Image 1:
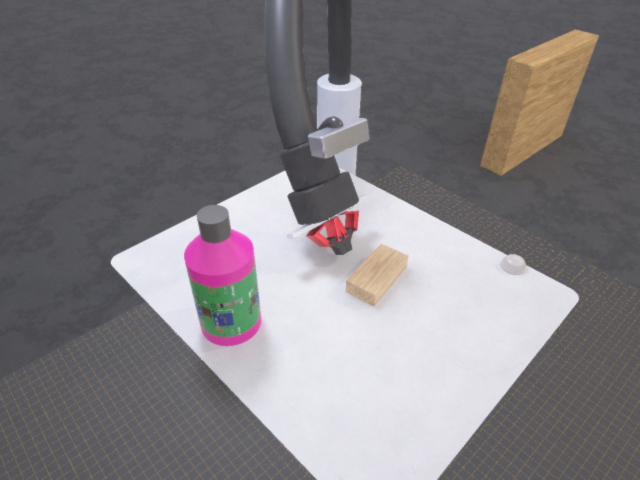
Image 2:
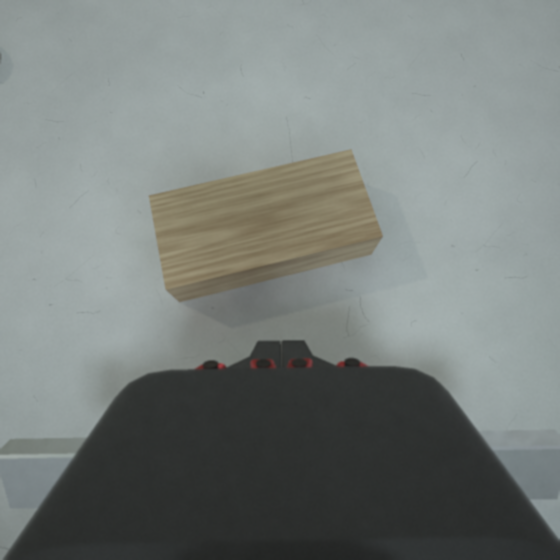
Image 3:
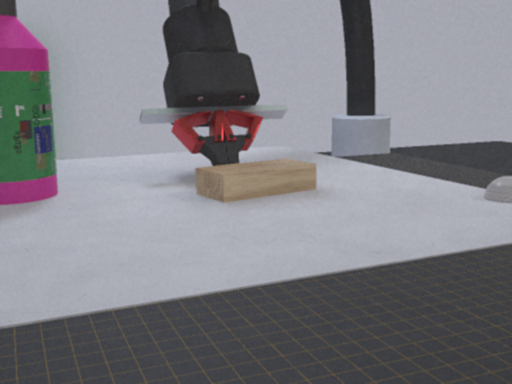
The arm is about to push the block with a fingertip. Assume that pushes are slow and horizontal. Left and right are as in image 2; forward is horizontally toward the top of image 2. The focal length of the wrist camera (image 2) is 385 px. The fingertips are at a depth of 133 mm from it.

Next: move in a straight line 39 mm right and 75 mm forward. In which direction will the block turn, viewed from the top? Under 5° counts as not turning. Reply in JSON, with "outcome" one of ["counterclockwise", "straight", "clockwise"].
{"outcome": "counterclockwise"}
